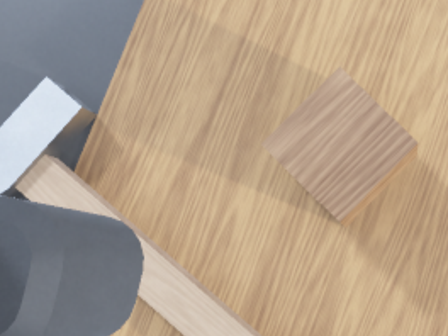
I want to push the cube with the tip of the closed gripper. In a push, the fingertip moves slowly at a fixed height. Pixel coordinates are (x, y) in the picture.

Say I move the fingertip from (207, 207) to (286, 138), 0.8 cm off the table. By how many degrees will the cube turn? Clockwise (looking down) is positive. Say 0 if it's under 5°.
24
